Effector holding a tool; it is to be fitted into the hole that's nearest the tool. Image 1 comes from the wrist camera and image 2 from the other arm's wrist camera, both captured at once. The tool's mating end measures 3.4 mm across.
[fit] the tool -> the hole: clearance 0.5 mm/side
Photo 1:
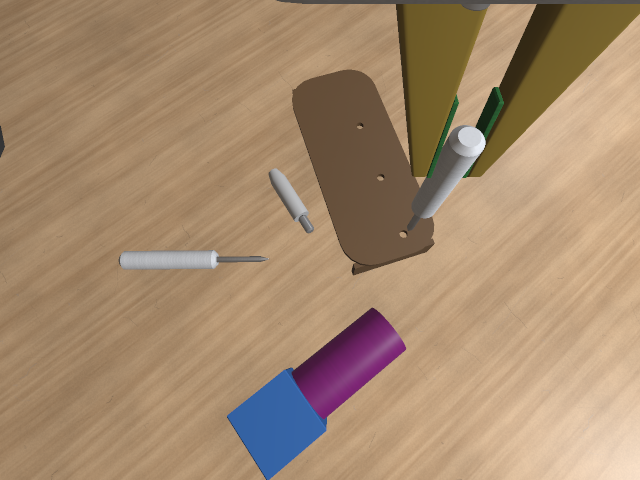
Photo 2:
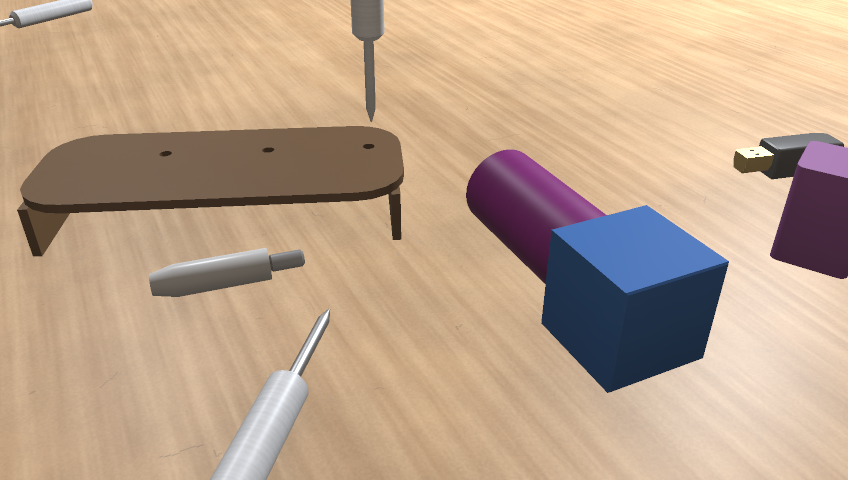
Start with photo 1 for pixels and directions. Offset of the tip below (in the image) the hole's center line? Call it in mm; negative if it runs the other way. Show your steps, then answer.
Tip at (408, 230), hole at (403, 233)
Gap along the axis ≈ 9.5 mm
Pushed straight in, it lands at (404, 236)
Its miss has a component of 2.2 px down in the image
Scale that way ≈ 1.74 px/mm
Offset = 2.2 / 1.74 = 1.3 mm
So: 1.3
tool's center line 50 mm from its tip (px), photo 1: (435, 188)
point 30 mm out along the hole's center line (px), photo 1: (416, 213)
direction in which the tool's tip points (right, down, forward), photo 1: [0.00, 0.29, 0.96]
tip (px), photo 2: (371, 121)
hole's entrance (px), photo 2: (368, 146)
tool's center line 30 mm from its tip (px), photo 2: (368, 38)
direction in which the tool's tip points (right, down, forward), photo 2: [-0.01, 0.85, 0.53]
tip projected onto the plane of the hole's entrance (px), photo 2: (372, 146)
